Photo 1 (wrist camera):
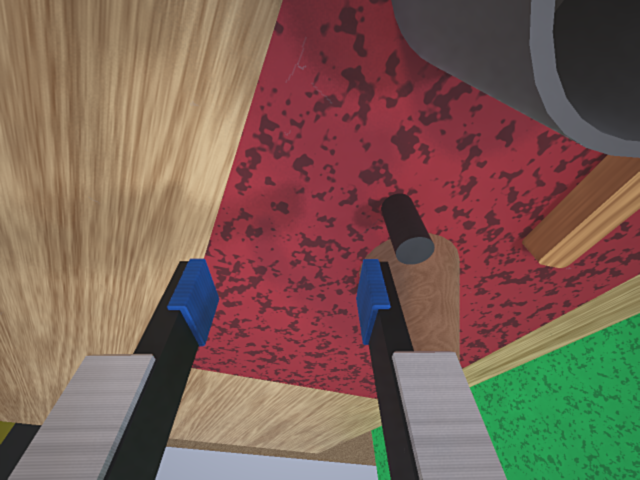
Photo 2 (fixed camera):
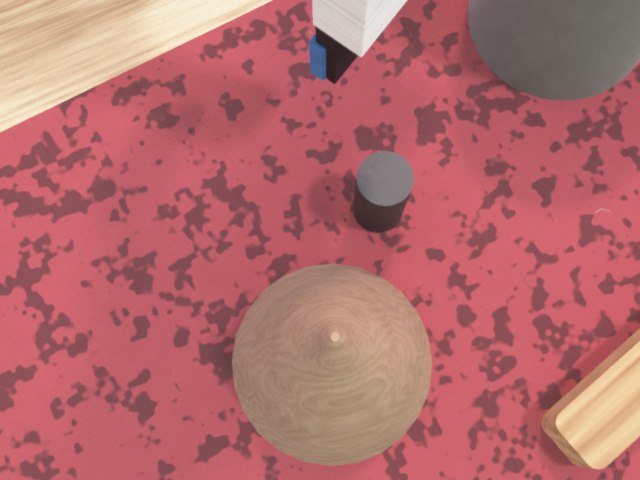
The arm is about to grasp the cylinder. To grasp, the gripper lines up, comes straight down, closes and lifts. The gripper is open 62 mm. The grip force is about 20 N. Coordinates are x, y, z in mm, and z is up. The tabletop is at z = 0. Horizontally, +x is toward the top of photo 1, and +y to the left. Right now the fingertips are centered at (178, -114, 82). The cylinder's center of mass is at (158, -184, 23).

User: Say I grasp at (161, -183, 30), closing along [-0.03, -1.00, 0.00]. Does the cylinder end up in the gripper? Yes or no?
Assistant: Yes
